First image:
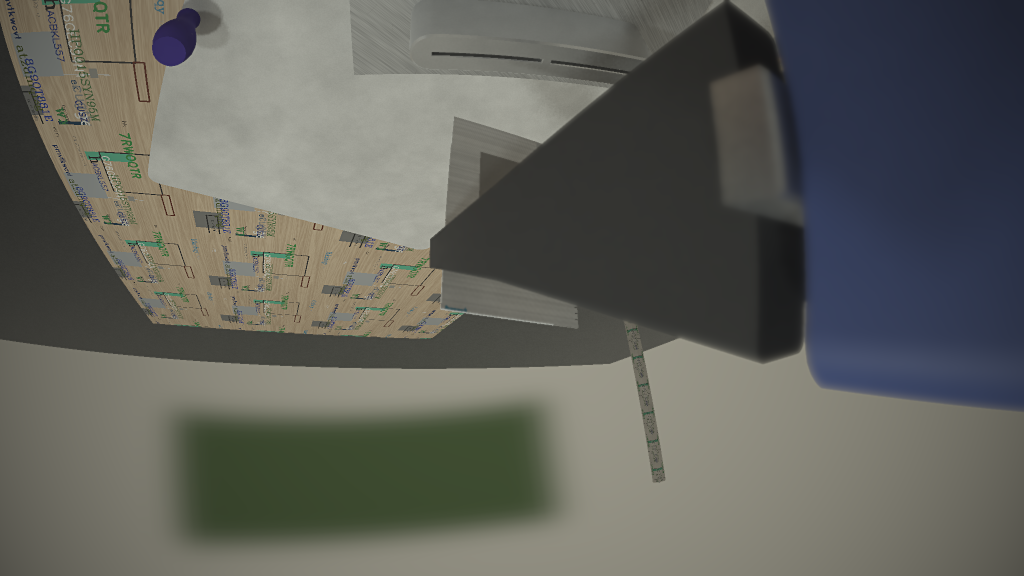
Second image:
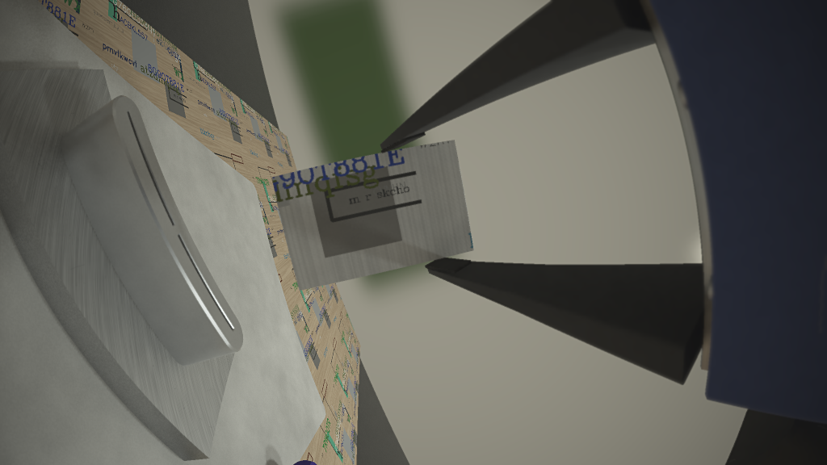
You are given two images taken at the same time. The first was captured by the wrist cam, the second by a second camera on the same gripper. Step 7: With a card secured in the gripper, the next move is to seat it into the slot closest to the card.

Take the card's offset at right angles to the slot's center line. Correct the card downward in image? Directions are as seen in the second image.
Yes
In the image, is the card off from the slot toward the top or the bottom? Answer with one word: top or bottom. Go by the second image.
top
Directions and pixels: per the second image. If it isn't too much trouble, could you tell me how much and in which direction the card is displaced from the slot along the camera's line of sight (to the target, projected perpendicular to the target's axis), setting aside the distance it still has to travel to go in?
5 mm away from the camera
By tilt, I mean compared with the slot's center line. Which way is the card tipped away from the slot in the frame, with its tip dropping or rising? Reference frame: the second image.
rising
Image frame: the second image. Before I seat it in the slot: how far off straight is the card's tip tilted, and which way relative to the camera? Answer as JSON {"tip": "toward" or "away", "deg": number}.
{"tip": "toward", "deg": 2}
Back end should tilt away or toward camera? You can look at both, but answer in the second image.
toward
